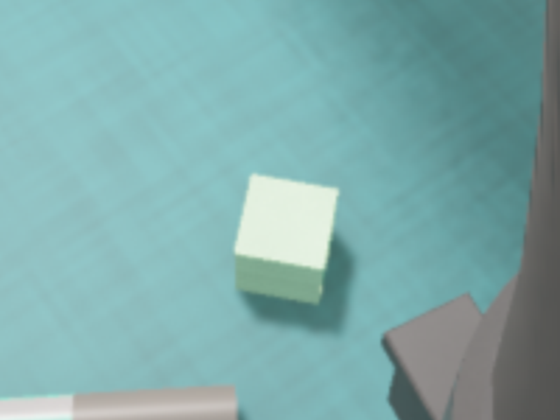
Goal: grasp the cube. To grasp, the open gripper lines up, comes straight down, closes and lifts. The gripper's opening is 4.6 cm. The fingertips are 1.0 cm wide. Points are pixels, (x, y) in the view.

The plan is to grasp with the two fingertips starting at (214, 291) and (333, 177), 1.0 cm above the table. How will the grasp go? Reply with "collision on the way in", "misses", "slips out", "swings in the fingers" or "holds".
holds
